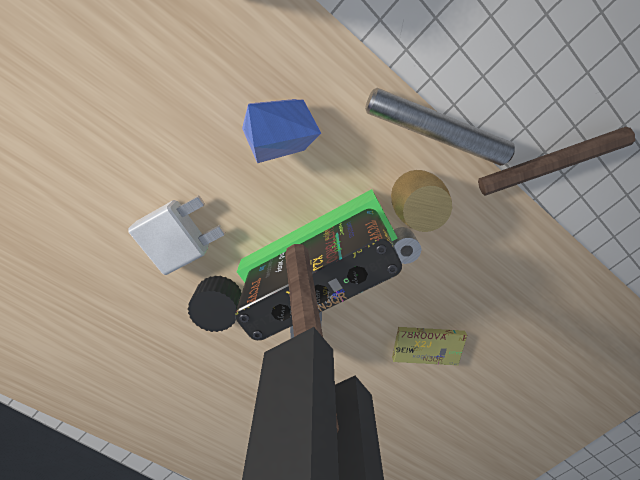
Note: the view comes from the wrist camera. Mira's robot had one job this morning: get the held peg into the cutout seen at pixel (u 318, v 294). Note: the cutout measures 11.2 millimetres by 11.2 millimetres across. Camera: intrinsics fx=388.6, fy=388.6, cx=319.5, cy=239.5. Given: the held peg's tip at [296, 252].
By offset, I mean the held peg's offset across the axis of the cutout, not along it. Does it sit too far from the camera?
No.

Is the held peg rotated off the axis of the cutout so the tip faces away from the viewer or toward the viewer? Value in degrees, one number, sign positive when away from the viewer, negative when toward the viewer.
-17

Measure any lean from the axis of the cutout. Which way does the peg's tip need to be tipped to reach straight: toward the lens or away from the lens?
Away from the lens, by 17°.

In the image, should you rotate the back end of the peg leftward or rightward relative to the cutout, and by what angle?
Leftward, 8°

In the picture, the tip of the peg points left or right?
left
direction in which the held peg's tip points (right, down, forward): [-0.14, -0.66, 0.74]
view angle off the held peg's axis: 44°
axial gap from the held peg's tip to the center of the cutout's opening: 1.9 mm
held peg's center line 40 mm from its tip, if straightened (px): [292, 297]
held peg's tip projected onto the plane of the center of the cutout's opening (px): [296, 250]
